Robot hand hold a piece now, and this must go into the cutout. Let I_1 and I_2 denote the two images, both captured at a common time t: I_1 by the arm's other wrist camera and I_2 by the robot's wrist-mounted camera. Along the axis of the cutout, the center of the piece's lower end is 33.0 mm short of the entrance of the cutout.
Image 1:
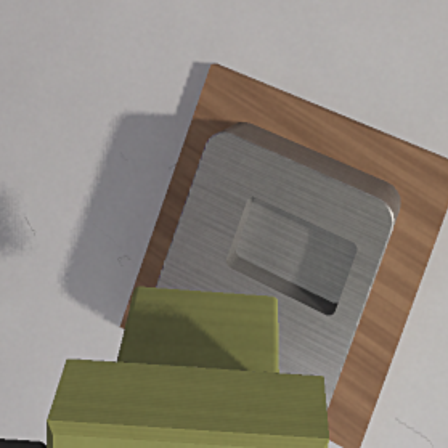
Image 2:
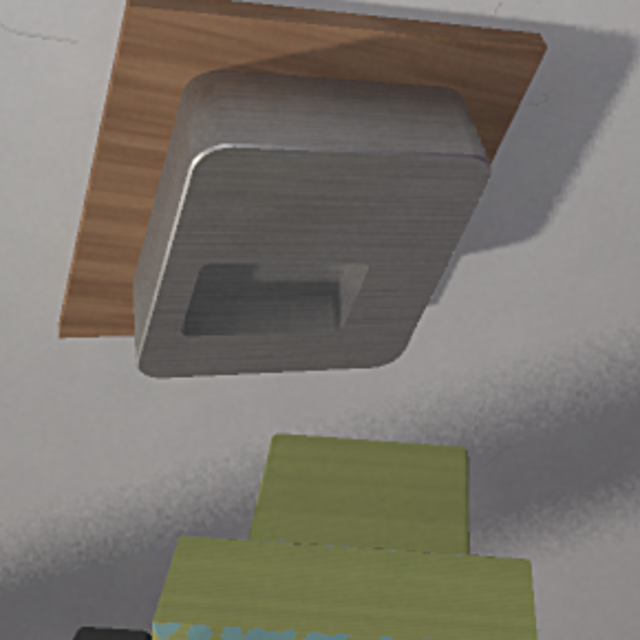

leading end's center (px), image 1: [203, 328]
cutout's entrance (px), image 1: [290, 255]
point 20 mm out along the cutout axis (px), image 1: [264, 290]
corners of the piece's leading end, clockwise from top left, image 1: [133, 286], [278, 296], [269, 368], [130, 359]
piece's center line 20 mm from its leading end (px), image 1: [191, 432]
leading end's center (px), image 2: [366, 490]
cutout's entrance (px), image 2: [275, 299]
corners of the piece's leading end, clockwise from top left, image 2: [271, 432], [469, 447], [457, 545], [266, 532]
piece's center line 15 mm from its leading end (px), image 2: [355, 594]
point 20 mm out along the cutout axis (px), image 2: [295, 421]
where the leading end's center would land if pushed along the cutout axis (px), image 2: [322, 278]
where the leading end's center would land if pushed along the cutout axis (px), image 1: [257, 263]
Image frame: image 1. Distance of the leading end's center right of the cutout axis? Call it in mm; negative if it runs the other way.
-7
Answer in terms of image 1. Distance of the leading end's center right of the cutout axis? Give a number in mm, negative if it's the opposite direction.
-7
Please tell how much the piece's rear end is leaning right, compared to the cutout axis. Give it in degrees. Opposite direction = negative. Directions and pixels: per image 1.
15
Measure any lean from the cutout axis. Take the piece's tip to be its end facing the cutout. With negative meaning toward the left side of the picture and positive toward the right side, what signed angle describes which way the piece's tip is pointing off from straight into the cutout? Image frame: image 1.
-15°
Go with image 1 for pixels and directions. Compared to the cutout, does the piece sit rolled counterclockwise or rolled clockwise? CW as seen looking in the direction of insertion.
counterclockwise
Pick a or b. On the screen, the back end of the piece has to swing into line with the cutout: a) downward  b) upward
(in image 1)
b
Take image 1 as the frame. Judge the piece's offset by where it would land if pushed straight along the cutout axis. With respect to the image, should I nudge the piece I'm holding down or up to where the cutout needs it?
up
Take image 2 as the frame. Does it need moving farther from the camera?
Yes.
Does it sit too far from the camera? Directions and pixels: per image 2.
No.
